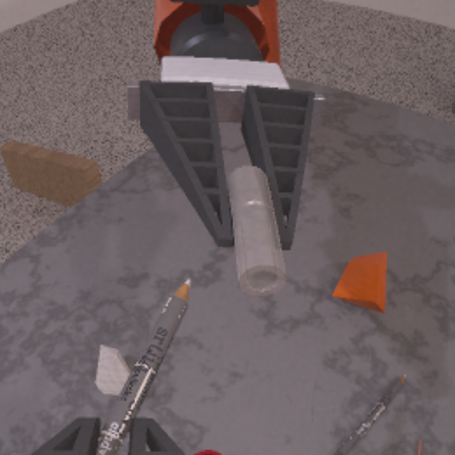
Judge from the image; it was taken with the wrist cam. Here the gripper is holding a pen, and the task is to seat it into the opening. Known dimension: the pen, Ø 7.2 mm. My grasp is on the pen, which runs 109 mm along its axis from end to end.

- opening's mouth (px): (262, 281)
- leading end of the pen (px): (189, 280)
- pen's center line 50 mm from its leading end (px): (127, 405)
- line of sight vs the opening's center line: 50°
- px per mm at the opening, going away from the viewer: 1.9

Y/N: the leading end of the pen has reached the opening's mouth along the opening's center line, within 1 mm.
yes
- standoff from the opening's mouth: 0.6 mm
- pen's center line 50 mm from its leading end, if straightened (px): (189, 417)
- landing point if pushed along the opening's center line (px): (189, 278)

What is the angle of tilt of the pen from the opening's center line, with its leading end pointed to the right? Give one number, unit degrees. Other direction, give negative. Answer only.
20

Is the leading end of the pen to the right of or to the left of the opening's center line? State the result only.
left
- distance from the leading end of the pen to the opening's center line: 25.2 mm
